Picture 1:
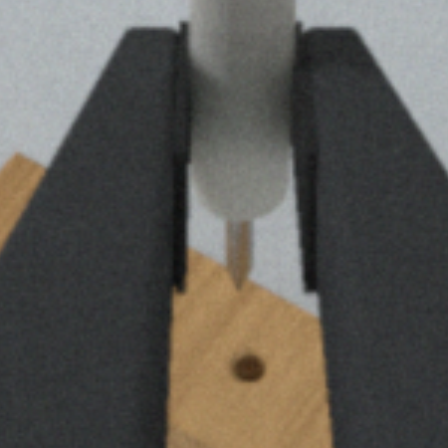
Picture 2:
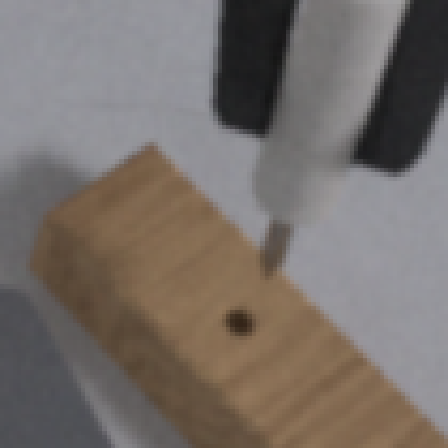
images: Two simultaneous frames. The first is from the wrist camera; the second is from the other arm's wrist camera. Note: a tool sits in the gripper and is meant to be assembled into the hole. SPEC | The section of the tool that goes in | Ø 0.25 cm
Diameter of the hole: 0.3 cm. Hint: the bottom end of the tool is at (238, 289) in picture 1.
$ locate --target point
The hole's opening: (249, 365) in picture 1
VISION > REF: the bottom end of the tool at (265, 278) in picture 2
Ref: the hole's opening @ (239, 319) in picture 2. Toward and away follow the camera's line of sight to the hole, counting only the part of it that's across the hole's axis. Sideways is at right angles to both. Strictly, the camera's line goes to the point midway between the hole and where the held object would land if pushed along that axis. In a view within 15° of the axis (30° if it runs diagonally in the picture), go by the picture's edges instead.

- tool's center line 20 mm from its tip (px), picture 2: (301, 166)
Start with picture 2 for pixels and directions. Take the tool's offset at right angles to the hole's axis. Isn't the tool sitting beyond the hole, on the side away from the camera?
No
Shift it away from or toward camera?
Away
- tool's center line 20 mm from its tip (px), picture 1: (240, 151)
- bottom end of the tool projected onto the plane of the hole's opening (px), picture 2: (241, 331)
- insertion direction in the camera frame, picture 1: [0.06, 0.69, 0.72]
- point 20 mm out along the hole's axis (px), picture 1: (239, 239)
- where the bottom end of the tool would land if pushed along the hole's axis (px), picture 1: (244, 354)
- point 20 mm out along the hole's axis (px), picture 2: (284, 217)
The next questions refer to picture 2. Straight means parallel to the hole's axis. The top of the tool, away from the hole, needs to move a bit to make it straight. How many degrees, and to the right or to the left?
3.1° to the right
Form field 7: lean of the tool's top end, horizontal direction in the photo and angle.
Left, 3.1°
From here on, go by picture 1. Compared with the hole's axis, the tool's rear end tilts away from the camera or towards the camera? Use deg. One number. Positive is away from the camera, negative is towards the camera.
0.0
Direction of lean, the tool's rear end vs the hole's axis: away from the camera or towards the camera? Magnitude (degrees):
0.0°
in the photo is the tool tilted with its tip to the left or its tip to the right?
left
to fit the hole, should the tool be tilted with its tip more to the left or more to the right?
right
